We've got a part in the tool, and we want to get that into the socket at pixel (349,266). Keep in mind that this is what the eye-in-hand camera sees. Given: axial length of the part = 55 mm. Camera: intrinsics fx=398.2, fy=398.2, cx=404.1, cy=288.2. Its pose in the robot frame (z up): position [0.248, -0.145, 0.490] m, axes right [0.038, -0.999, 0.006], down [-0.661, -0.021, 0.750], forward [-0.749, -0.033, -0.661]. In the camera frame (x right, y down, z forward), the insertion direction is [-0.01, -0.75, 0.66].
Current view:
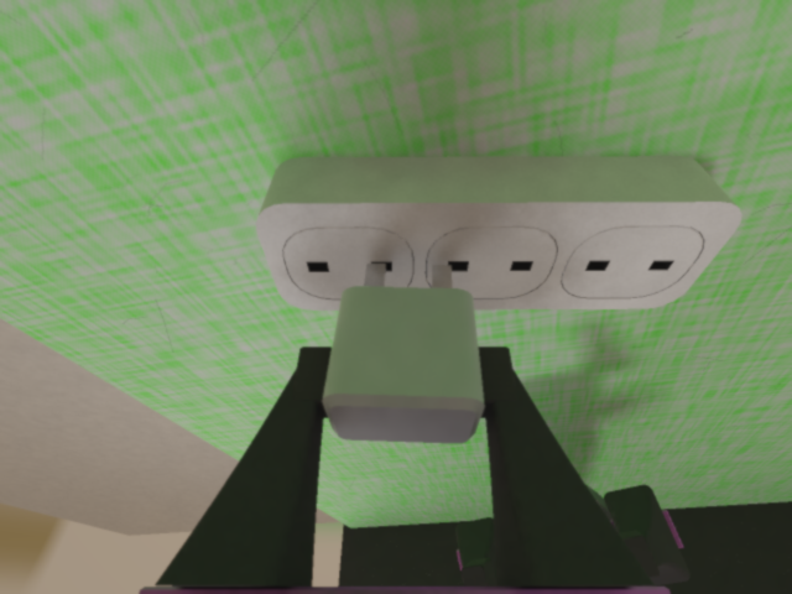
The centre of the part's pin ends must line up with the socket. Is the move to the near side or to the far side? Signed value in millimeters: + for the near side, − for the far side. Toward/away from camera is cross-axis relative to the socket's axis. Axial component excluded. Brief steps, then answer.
Tip at (408, 267), socket at (349, 266)
Gap along the axis ≈ 1.7 mm
Pushed straight in, it lands at (408, 263)
Its miss has a component of 6.4 px to the near side
Scale that way ≈ 2.05 px/mm
Offset = 6.4 / 2.05 = 3.1 mm
Answer: -3.1
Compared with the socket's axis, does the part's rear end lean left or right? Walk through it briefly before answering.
Tip at (408, 267)
50 mm back along its center line: (403, 406)
If it were straight, that would be at (411, 406)
The difference has a component of 7.6 px left
At about 3.87 px/mm, that's 7.6 / 3.87 = 2.0 mm
Its rear end leans asin(2.0 / 50) = 2° that way, so its tip points right
Answer: left
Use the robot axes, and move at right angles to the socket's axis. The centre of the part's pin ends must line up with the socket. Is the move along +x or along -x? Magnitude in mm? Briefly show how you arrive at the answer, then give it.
Move right ≈ -20.2 mm, along [-0.05, -1.00, 0.00]
Move to the far side ≈ 3.1 mm, along [-1.00, 0.05, 0.00]
x: -20.2 × -0.05 + 3.1 × -1.0 = -2.1 mm
Answer: -x, 2.1 mm
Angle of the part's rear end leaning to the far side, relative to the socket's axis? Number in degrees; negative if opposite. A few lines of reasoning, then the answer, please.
If it were straight, the part would be seen about 46° from end-on
It's seen about 46° from end-on
Its rear end leans 46 - 46 = 0°
Answer: 0
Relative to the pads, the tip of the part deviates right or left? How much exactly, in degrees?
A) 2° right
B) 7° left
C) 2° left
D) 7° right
A
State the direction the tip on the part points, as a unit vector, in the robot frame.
[0.01, -0.04, -1.00]
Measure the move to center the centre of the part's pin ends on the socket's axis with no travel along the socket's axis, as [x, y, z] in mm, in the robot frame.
[-2.2, 20.3, 0.0]
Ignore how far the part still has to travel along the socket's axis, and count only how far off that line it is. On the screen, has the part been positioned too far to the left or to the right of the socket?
It has been positioned too far to the right.
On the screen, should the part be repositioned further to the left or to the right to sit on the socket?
It should be repositioned further to the left.
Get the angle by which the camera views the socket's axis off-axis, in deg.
46°
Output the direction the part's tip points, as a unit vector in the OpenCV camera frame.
[0.03, -0.75, 0.66]
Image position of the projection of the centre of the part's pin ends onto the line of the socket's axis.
(349, 270)
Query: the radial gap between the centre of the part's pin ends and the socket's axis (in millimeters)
20.4 mm
